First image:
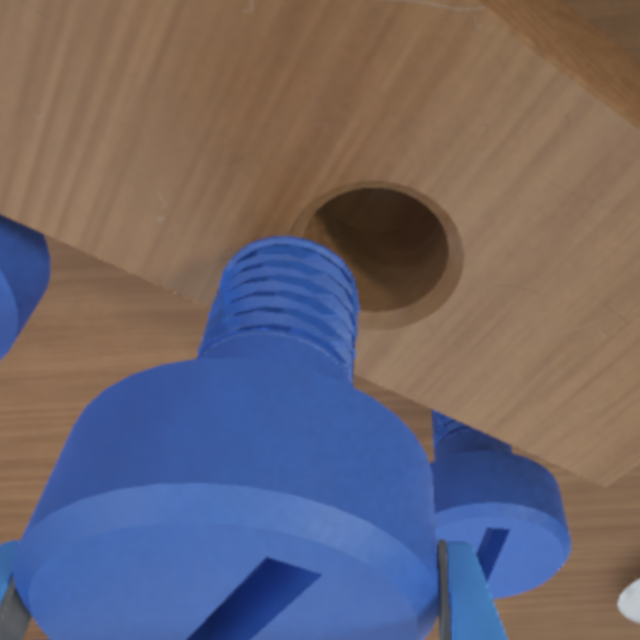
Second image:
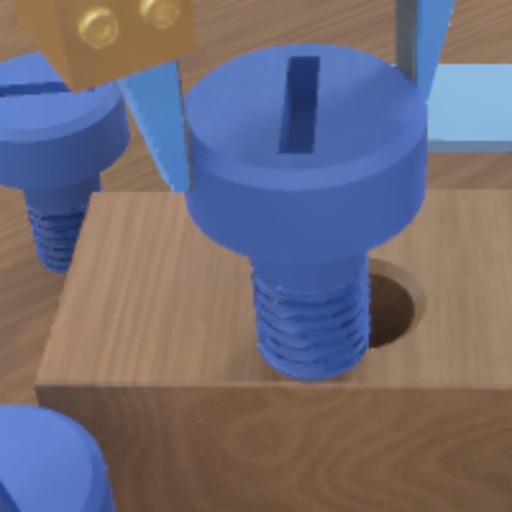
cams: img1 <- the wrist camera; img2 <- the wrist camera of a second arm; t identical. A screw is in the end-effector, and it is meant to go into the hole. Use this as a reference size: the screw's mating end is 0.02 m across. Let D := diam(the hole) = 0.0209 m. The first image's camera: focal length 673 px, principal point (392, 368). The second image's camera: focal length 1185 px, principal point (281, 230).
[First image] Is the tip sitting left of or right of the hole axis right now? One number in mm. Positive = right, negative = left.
-11
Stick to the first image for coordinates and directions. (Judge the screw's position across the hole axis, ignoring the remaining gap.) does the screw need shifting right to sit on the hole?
yes
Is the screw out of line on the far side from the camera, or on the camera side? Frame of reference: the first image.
On the far side from the camera, 7 mm.
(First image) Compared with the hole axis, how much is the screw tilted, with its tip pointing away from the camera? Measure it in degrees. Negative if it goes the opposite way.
0
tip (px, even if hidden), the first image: (291, 291)
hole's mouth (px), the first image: (374, 262)
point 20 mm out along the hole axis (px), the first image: (371, 359)
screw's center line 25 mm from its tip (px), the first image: (267, 419)
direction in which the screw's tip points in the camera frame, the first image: [0.00, -0.69, 0.73]
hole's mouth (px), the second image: (357, 301)
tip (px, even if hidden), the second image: (313, 342)
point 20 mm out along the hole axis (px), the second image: (355, 216)
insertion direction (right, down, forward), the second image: [0.06, 0.77, 0.63]
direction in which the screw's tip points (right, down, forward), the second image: [0.06, 0.77, 0.63]
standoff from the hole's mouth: 0 mm
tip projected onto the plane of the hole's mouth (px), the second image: (314, 342)
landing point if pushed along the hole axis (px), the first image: (291, 290)
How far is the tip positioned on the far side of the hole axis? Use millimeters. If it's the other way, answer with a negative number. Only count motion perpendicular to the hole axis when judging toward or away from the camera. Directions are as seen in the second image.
-10
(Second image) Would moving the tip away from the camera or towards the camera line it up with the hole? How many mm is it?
10 mm away
